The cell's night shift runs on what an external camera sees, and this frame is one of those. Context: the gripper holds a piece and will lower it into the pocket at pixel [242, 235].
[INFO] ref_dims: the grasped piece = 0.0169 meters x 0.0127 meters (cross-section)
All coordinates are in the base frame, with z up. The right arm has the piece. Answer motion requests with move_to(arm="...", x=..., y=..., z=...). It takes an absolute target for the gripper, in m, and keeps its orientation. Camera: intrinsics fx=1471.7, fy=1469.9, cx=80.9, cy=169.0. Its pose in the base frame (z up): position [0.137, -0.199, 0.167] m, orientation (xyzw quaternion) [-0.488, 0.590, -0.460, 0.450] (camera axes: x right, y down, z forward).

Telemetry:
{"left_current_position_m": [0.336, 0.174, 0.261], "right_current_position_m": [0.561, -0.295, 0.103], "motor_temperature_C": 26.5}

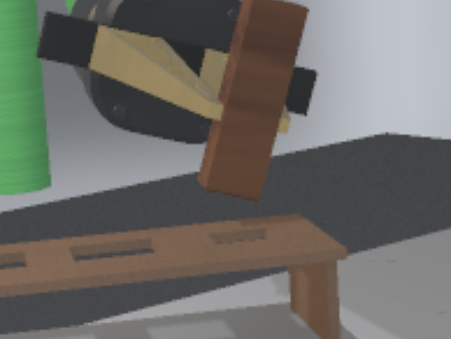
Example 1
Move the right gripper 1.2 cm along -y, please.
move_to(arm="right", x=0.561, y=-0.307, z=0.103)
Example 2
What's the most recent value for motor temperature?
26.5 C
